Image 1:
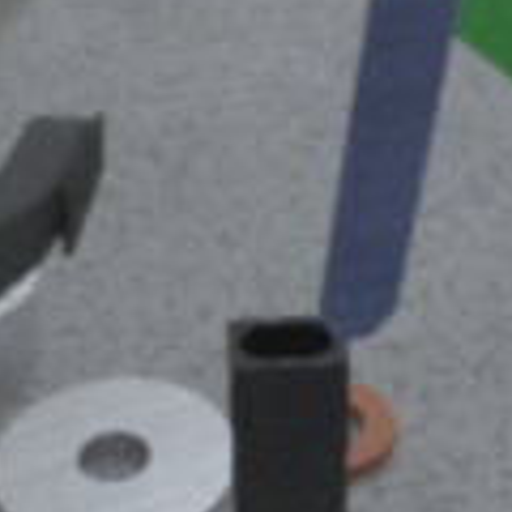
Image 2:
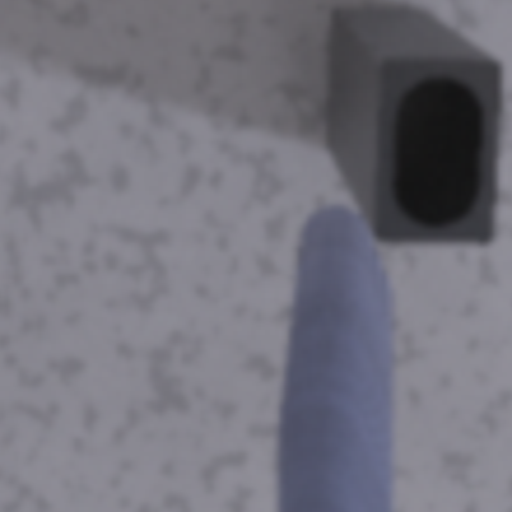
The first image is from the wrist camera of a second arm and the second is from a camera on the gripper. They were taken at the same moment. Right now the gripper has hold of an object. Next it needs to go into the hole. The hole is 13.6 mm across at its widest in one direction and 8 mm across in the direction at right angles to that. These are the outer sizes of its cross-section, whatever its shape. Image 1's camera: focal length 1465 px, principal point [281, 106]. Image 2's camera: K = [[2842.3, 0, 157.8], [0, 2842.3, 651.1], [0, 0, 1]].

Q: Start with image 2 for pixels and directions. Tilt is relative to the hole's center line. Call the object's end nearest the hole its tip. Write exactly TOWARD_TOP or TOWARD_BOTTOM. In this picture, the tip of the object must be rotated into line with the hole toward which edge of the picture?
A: TOWARD_BOTTOM
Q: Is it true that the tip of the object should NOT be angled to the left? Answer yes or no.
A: no
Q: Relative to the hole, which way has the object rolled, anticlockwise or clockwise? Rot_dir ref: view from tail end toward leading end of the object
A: anticlockwise
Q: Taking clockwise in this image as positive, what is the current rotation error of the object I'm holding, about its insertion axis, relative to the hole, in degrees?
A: -24.7°
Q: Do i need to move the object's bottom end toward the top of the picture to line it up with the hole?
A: yes
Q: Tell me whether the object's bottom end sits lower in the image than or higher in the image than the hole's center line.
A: lower
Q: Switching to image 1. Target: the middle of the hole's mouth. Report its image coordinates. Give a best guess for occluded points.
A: [286, 340]
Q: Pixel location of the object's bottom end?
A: [354, 329]
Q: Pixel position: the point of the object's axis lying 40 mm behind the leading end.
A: [401, 70]
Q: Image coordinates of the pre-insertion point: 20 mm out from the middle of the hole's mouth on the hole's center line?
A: [285, 219]
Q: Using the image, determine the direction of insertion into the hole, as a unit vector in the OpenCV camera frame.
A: [0.01, 0.88, 0.48]
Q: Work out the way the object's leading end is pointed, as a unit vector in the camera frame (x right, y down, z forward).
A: [-0.11, 0.84, 0.54]
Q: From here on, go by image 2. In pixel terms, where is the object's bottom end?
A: [347, 255]
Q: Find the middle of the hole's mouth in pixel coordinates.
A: [438, 152]
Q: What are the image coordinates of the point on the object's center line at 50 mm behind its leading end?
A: [337, 435]
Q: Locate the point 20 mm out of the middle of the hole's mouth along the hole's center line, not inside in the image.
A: [460, 179]
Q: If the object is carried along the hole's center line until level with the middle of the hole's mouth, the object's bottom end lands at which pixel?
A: [341, 242]
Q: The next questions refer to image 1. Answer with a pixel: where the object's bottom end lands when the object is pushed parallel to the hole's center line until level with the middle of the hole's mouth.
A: [353, 376]
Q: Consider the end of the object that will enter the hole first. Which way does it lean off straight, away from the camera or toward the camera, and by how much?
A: Away from the camera, 3.6°
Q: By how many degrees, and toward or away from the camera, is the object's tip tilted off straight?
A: 3.6 degrees, away from the camera.
